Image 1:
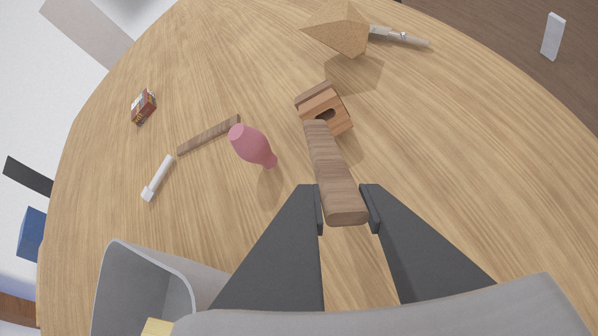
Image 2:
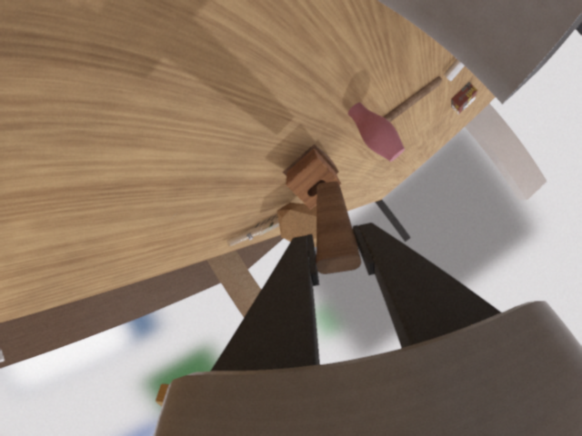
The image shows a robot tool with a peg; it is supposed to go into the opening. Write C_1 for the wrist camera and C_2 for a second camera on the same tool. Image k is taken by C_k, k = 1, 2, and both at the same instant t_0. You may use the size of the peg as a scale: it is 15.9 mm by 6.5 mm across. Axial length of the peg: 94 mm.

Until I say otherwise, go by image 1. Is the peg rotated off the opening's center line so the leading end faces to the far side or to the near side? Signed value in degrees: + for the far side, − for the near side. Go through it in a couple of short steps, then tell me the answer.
Leading end at [314, 124]
50 mm back along its center line: [327, 159]
If it were straight, that would be at [320, 152]
The difference has a component of 8.4 px to the far side
At about 1.92 px/mm, that's 8.4 / 1.92 = 4.4 mm
Its rear end leans asin(4.4 / 50) = 5° that way, so its leading end points to the near side
=> -5
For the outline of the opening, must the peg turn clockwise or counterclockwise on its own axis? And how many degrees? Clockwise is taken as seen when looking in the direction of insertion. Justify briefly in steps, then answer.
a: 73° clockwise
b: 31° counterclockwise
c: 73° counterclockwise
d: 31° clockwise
Across its leading end, its midline runs from [302, 124] to [326, 123]
Matched to the opening, that would run from [304, 129] to [324, 118]
So it's rolled about 31° clockwise
=> b
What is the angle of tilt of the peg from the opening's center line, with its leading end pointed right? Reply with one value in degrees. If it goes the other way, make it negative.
-3
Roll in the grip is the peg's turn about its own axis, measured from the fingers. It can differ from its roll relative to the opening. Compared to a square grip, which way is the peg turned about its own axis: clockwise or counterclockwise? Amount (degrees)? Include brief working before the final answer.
Across its leading end, its midline runs from [302, 124] to [326, 123]
Square in the fingers, that would run from [302, 124] to [326, 123]
So it's rolled about 0°
=> 0°
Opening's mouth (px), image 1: [325, 116]
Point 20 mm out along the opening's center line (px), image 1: [328, 124]
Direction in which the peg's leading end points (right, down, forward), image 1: [-0.07, -0.49, 0.87]
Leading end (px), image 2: [328, 186]
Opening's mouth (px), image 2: [316, 188]
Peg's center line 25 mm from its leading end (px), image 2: [330, 198]
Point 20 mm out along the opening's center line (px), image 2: [319, 198]
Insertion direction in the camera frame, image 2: [0.00, -0.43, 0.90]
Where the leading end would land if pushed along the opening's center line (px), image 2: [326, 182]
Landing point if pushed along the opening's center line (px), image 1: [313, 120]
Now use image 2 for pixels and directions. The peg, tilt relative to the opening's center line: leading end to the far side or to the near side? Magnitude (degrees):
4° to the far side
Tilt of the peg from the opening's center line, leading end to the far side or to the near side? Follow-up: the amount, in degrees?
4° to the far side
